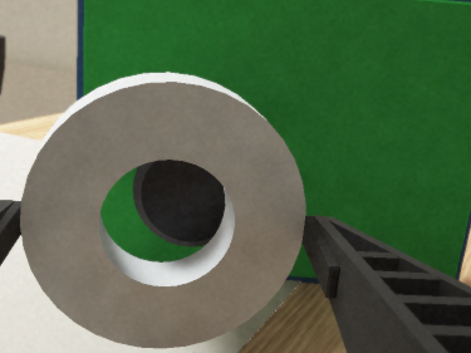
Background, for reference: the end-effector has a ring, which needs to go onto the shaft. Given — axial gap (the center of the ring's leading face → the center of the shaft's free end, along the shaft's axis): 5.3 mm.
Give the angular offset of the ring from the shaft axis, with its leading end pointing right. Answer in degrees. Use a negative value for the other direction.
-9

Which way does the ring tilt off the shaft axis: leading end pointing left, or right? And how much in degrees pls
Left, 9°

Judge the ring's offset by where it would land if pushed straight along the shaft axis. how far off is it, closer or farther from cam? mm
farther, 1.5 mm

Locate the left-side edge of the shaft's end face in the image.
[141, 185]

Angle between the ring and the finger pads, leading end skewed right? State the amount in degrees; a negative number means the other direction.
-6

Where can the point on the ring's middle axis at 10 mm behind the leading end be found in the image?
[167, 222]

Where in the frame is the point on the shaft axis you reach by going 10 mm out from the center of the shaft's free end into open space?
[188, 210]

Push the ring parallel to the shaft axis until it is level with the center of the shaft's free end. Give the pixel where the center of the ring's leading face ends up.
[165, 197]

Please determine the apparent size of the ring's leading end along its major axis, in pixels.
263 px

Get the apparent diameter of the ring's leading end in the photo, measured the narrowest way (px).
246 px

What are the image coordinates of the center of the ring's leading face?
[163, 205]

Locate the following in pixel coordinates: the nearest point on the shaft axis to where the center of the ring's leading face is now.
[189, 203]

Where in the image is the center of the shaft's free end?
[190, 195]

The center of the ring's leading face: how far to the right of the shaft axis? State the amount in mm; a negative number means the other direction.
-5.2

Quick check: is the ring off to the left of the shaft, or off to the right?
It's off to the left.

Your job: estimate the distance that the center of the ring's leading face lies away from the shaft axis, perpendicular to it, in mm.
5.4 mm
